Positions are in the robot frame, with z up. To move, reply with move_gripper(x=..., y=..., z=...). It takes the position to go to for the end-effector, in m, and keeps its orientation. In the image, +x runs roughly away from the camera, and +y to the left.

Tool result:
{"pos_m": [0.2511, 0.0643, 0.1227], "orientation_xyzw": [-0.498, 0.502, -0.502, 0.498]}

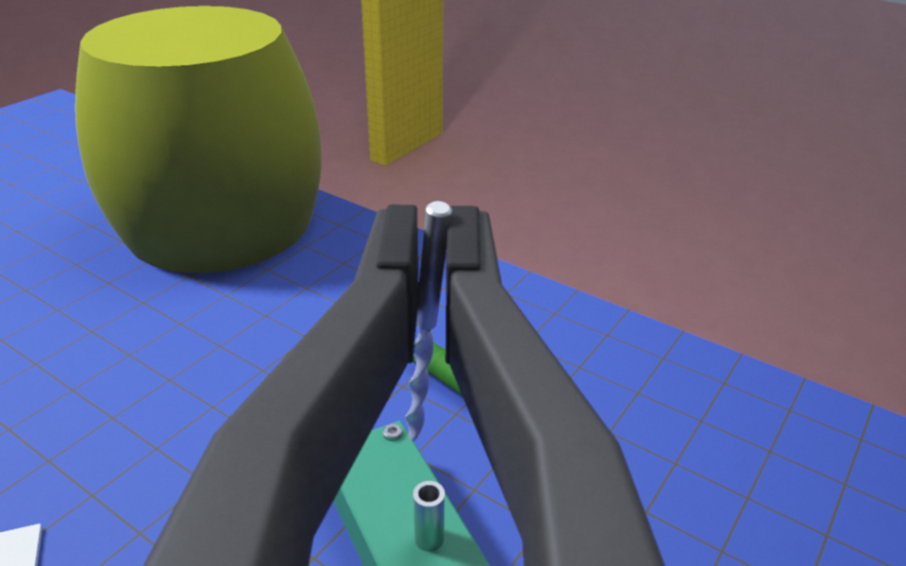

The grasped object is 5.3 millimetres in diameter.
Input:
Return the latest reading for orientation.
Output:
[-0.498, 0.502, -0.502, 0.498]

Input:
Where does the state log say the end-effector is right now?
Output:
[0.2511, 0.0643, 0.1227]
